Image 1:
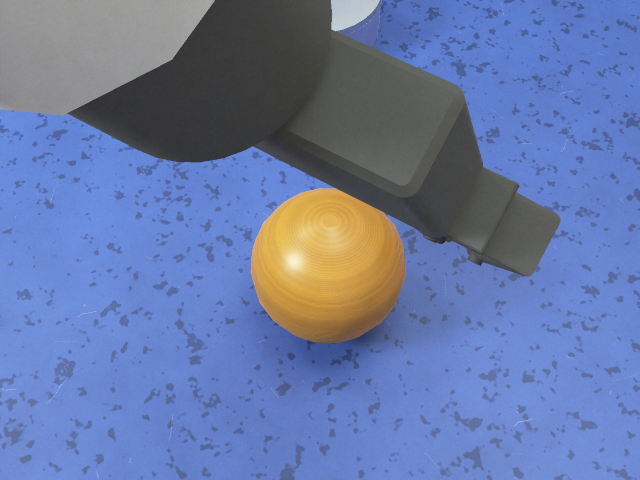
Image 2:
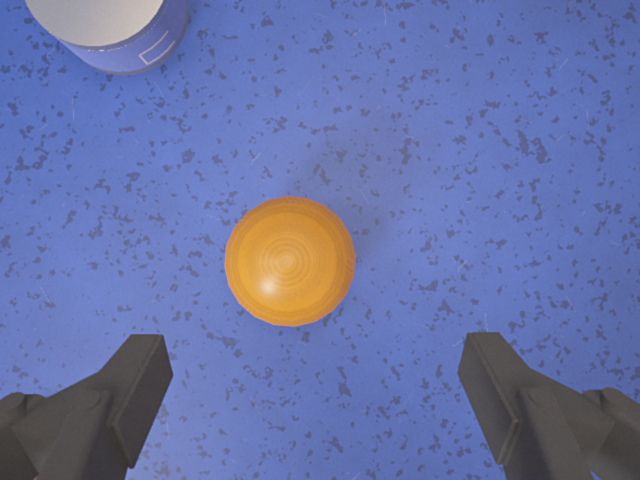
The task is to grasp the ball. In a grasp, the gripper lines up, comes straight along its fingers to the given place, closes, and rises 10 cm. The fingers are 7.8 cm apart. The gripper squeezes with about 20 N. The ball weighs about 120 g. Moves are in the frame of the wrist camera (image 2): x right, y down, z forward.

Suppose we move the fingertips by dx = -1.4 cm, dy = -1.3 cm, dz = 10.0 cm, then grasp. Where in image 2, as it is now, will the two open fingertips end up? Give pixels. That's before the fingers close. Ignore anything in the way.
[219, 273] and [365, 272]

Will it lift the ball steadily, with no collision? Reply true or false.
true

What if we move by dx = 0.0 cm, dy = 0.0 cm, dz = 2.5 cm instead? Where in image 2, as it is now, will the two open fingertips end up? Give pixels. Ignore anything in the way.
[199, 332] and [433, 330]

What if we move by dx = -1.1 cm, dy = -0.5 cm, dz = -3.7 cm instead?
[15, 392] and [482, 389]

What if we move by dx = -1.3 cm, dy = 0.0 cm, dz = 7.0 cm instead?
[201, 307] and [373, 306]

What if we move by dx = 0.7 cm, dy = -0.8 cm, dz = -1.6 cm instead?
[171, 342] and [518, 340]
